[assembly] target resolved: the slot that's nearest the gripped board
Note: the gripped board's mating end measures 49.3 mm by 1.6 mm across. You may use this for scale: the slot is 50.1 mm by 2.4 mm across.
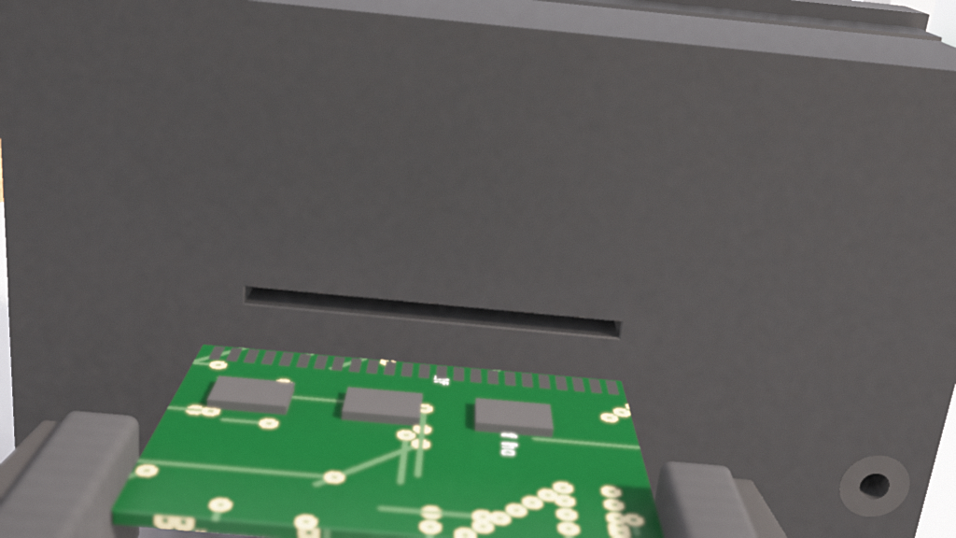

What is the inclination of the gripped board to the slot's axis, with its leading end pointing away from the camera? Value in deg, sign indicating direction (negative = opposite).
0

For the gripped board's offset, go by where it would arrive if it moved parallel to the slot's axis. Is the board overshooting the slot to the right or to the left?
left

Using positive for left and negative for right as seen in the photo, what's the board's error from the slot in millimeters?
+1.5 mm

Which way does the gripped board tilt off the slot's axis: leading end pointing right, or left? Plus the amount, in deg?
left, 1°

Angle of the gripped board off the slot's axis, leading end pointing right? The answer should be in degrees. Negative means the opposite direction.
-1

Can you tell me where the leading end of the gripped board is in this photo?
[413, 368]

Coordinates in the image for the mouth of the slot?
[433, 312]

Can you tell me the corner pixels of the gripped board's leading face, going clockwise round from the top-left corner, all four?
[208, 344], [616, 379], [614, 392], [208, 356]

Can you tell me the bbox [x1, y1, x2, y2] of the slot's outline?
[244, 286, 621, 338]

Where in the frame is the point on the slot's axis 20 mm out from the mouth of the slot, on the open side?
[425, 377]

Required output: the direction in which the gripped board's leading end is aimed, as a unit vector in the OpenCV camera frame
[0.00, -0.34, 0.94]

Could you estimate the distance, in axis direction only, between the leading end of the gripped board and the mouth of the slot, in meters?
0.0176 m

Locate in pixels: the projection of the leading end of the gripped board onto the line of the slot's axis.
[426, 368]

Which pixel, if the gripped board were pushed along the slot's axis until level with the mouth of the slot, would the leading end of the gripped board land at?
[421, 312]

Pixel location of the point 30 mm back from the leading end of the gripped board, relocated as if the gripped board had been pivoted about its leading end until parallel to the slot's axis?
[393, 504]
